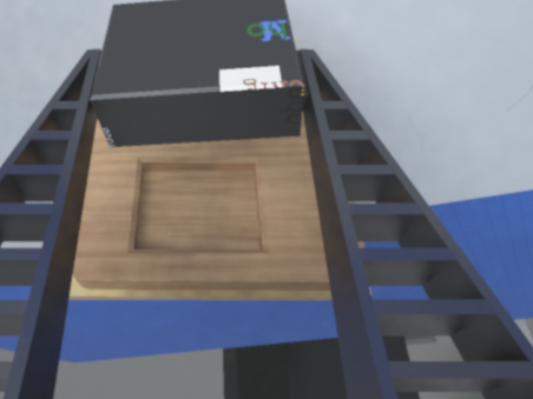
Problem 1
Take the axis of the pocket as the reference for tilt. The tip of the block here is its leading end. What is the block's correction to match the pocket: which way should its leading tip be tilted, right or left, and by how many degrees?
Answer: Left, 6 degrees

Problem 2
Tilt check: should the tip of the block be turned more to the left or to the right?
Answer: left

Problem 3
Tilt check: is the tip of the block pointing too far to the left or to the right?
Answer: right

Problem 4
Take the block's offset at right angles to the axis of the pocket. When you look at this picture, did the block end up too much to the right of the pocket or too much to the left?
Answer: right

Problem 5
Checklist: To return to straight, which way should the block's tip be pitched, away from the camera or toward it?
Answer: The tip should be pitched 5° away from the camera.

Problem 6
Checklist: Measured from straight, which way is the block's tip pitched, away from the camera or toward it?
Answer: The tip is pitched 5° toward the camera.

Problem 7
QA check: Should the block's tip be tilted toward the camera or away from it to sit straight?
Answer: The tip should be tilted 5° away from the camera.
